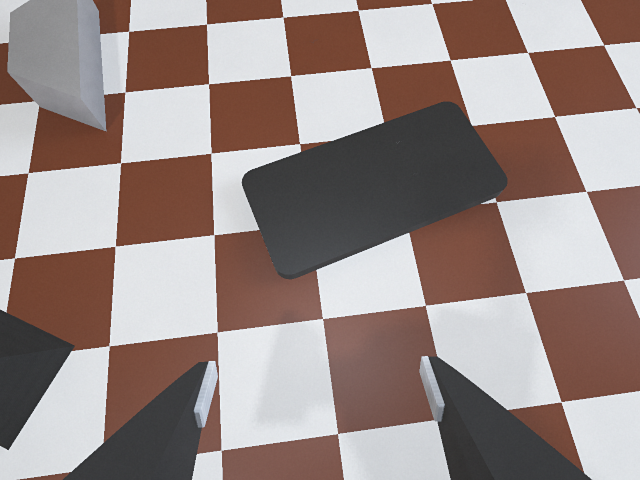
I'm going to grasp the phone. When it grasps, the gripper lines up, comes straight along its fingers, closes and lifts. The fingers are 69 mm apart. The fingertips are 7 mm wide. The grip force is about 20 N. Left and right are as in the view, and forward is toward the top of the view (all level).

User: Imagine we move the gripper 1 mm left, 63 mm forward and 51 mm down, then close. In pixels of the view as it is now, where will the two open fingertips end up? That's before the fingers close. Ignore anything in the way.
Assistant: (249, 247) and (383, 245)

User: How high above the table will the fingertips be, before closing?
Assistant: 10 mm

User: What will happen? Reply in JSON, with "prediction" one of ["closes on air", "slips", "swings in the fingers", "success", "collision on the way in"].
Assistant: {"prediction": "slips"}
